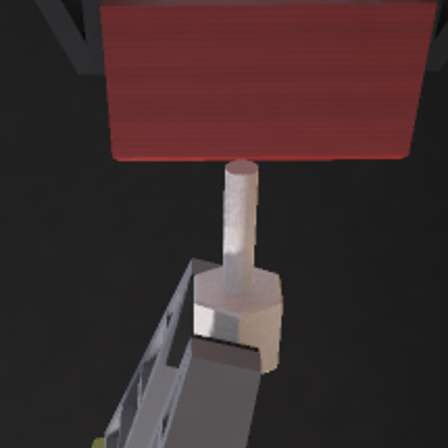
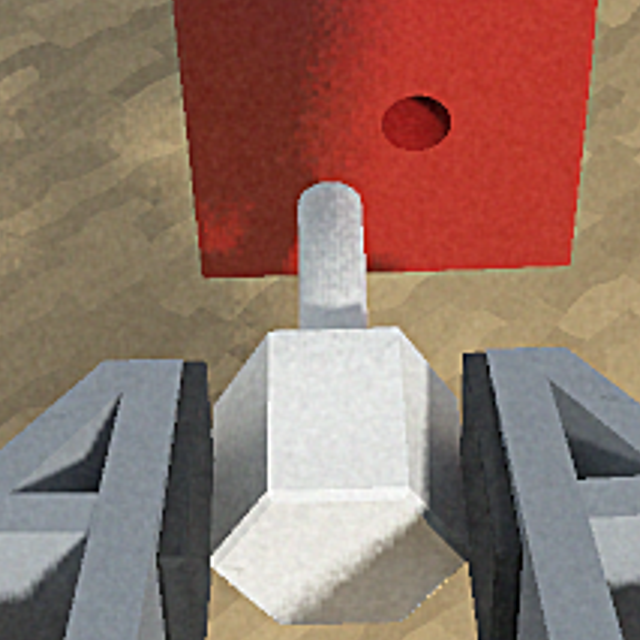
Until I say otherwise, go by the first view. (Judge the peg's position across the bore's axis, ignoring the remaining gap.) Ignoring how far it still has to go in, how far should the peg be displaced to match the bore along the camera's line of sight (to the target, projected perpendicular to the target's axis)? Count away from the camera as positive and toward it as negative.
-7.3 mm

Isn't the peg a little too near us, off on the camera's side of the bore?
No

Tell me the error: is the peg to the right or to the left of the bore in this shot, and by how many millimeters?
To the left, 0.8 millimeters

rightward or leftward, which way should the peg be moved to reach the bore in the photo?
rightward
